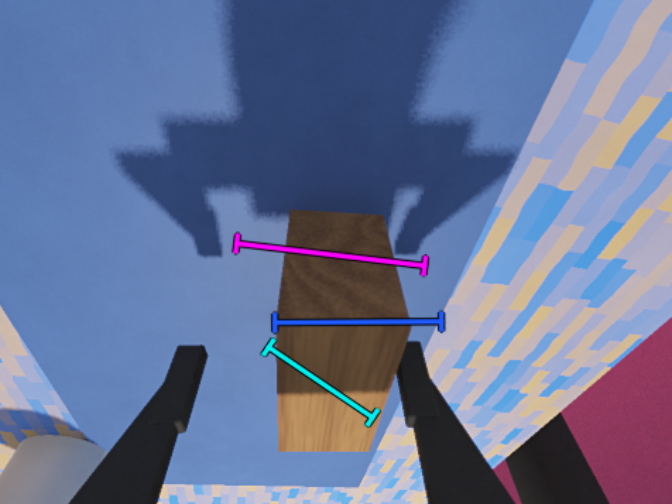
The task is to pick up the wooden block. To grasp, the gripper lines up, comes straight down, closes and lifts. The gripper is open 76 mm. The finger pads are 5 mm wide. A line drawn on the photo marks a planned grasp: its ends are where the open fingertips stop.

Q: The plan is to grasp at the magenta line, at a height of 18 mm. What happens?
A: It's held firmly, and lifts cleanly.
